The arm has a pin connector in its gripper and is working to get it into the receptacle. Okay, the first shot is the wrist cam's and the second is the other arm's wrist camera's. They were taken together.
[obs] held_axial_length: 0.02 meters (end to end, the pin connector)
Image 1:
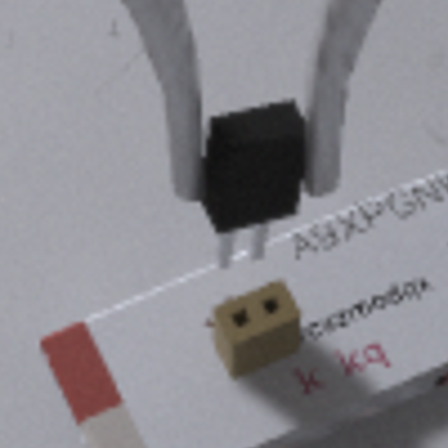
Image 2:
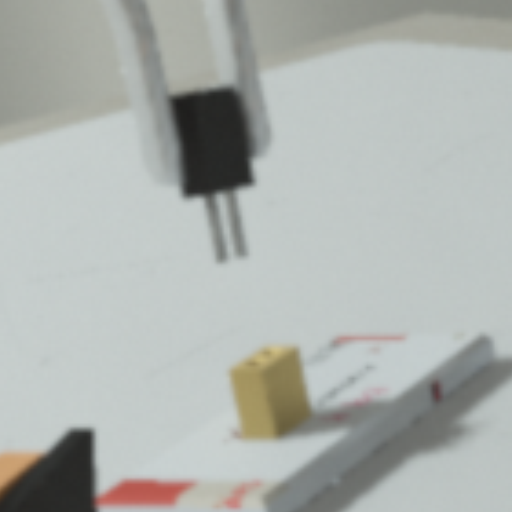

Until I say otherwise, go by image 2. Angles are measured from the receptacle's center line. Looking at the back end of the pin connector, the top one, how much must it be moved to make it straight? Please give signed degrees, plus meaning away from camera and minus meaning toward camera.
-11°

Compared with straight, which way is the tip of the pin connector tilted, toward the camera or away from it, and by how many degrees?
Toward the camera, 11°

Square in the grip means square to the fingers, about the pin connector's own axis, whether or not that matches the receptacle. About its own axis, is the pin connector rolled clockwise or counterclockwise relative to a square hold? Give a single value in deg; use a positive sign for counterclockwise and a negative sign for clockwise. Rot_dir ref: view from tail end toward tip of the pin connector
+19

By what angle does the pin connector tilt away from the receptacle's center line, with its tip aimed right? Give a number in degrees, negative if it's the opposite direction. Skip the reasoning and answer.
-1

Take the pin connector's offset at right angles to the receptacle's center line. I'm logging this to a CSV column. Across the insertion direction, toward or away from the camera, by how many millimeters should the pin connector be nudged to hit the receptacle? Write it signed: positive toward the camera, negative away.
-1
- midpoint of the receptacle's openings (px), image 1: [256, 311]
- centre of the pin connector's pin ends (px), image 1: [239, 260]
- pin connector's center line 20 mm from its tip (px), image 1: [261, 123]
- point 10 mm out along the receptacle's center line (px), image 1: [256, 266]
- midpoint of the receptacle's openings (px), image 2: [263, 357]
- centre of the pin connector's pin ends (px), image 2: [232, 260]
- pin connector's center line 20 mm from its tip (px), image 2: [199, 90]
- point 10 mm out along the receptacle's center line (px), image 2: [246, 277]
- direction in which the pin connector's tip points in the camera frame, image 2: [0.18, 0.98, 0.06]
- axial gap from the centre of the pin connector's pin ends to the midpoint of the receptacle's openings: 13 mm
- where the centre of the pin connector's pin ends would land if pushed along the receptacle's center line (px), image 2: [254, 362]
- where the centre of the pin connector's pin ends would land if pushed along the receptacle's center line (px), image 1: [240, 317]

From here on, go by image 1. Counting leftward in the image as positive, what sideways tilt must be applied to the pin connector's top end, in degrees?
6°

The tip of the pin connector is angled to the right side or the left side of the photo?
It is angled to the left side.
